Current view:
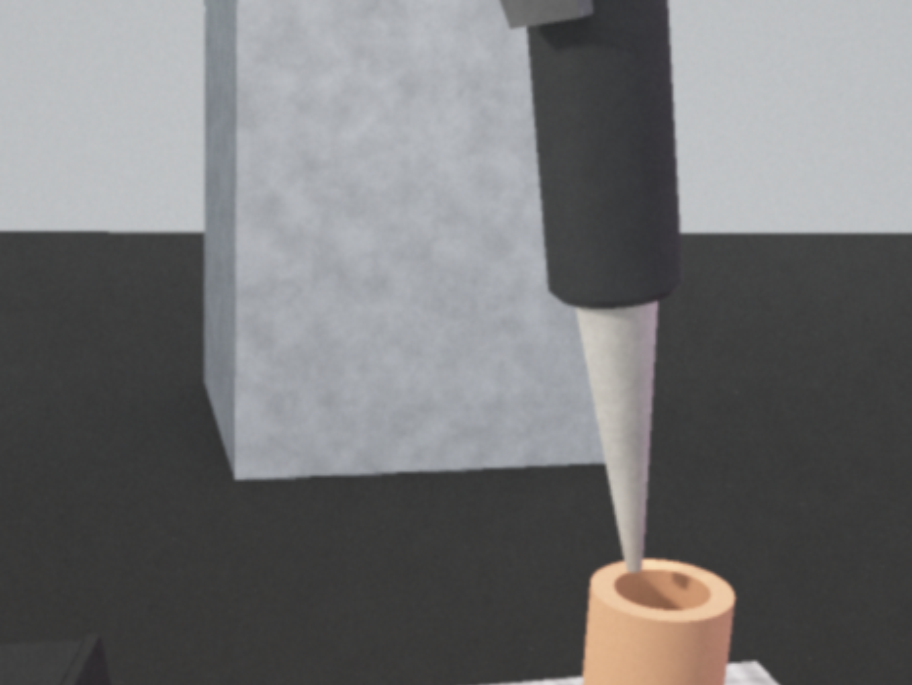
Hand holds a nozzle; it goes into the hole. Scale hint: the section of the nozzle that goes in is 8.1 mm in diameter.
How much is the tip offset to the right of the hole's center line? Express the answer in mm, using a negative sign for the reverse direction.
-3.0
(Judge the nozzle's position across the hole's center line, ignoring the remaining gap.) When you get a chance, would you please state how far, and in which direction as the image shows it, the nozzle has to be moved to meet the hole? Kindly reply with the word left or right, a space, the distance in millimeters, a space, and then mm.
right 3.0 mm
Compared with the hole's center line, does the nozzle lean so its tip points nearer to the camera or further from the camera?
further
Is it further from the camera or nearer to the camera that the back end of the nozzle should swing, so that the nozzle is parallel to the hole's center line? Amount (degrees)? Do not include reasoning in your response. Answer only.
3° further
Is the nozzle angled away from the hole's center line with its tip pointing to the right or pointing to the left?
right
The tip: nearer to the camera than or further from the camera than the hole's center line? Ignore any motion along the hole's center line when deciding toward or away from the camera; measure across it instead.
further
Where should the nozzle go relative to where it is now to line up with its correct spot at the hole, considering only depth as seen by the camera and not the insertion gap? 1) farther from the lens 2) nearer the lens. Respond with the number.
2
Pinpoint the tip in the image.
(634, 568)
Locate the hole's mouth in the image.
(662, 589)
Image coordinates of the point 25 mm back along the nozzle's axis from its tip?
(618, 334)
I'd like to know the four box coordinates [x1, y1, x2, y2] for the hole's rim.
[613, 569, 711, 610]
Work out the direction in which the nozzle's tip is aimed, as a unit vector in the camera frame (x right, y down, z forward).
[0.09, 0.95, 0.31]
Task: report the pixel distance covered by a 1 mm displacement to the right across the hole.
9.9
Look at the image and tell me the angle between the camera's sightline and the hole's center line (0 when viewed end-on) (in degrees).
66
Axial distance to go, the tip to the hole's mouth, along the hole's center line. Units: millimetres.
1.5 mm
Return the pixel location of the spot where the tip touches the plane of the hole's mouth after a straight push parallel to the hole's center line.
(633, 582)
